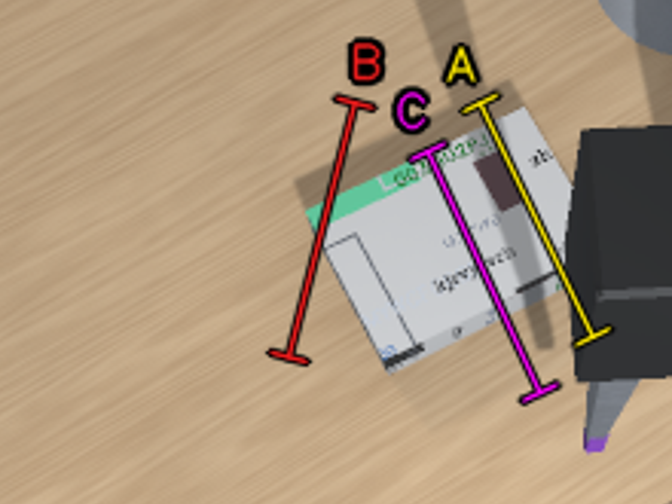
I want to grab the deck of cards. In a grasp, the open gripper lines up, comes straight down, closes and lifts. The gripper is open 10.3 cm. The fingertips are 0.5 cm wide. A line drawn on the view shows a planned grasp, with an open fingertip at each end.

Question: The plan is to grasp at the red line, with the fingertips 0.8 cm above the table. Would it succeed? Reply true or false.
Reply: false
